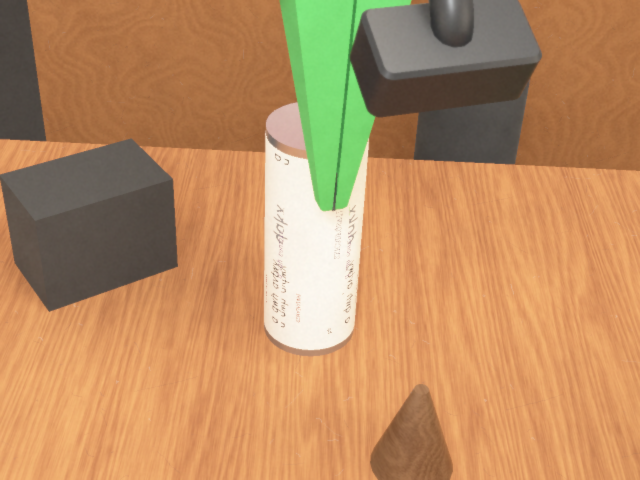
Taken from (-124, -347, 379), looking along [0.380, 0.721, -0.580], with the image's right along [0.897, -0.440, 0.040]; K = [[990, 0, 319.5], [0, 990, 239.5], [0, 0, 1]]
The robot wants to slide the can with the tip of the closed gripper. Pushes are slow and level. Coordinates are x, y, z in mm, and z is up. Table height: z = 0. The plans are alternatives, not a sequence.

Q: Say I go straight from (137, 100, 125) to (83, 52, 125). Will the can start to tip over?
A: Yes.

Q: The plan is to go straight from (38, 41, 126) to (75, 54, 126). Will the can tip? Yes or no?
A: Yes
